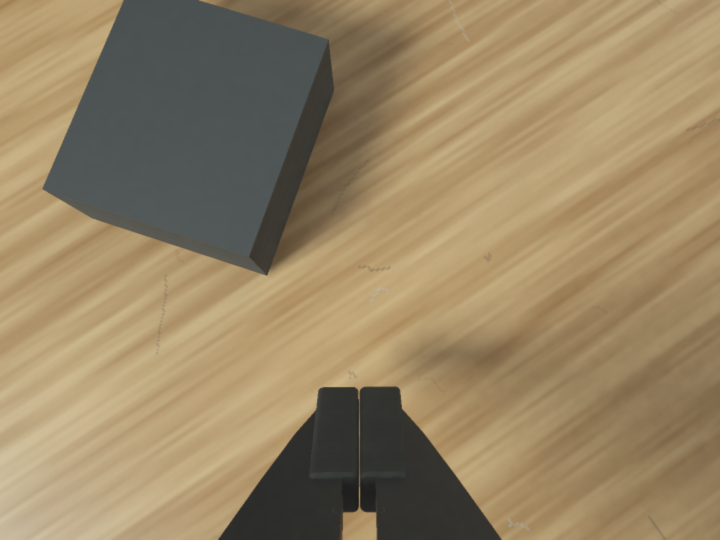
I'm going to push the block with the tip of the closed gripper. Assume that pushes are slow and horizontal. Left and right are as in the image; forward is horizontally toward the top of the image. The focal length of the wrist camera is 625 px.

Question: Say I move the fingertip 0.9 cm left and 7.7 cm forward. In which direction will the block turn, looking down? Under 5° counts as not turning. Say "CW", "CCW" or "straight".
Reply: CCW

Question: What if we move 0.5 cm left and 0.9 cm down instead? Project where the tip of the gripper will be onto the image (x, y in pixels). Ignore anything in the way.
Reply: (335, 401)

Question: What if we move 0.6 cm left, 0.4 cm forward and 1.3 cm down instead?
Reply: (330, 381)

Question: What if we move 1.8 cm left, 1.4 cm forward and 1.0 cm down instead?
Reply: (275, 333)

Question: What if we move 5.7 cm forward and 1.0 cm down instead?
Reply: (359, 141)
